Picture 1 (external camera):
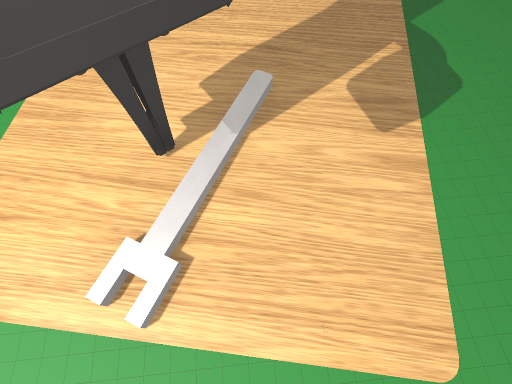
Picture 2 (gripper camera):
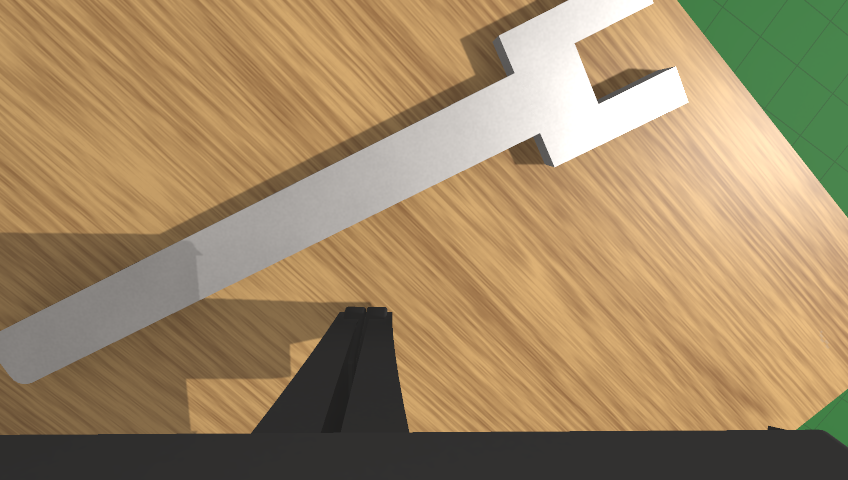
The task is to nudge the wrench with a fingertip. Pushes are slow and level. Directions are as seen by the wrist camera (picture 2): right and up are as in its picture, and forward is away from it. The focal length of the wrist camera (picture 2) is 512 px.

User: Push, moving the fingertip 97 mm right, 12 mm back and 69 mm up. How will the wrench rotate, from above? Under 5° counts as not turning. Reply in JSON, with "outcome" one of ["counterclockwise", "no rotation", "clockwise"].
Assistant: {"outcome": "no rotation"}

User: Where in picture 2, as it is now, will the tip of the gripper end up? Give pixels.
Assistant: (751, 49)
